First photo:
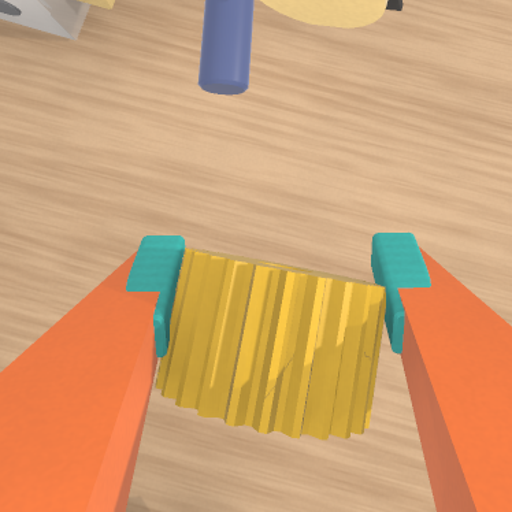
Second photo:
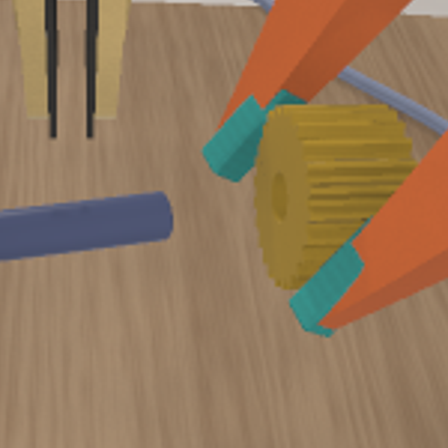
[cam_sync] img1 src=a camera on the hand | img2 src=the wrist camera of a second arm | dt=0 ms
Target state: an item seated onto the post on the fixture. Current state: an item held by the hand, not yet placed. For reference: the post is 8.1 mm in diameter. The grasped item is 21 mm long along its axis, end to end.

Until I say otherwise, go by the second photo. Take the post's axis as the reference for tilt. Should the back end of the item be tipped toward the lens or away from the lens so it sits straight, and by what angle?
Away from the lens, 5°

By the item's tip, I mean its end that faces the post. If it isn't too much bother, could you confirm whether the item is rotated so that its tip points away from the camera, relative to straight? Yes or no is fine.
Yes

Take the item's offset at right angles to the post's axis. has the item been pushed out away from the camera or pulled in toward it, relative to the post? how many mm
pushed out away from the camera, 16.0 mm

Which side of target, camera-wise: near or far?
Far.

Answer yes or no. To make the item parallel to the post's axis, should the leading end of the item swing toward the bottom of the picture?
Yes
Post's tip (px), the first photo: (223, 89)
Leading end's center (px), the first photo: (286, 267)
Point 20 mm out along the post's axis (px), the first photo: (213, 217)
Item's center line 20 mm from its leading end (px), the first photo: (262, 395)
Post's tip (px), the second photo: (166, 215)
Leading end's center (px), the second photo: (279, 197)
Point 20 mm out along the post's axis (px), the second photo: (278, 200)
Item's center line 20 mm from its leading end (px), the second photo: (378, 194)
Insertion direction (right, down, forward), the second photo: [-0.97, 0.10, -0.22]
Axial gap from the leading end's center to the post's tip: 27.1 mm
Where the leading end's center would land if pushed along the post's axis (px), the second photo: (139, 215)
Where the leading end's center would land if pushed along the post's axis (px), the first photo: (293, 108)

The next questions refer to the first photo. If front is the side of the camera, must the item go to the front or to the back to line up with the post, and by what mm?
To the front, 10.7 mm.

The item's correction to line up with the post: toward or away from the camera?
Toward
